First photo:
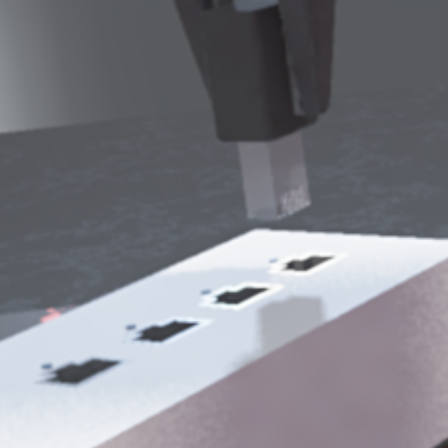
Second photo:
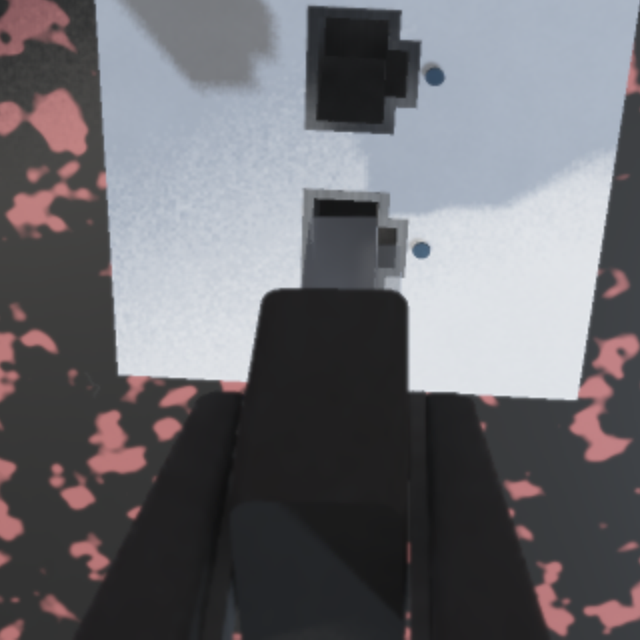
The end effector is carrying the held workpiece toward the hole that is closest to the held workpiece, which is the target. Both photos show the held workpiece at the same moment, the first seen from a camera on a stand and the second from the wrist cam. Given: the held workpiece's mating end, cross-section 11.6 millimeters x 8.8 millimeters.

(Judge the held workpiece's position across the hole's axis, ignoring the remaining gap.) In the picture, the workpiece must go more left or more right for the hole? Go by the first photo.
More right
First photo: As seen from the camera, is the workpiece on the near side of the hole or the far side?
near
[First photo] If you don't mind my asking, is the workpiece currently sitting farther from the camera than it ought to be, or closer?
closer
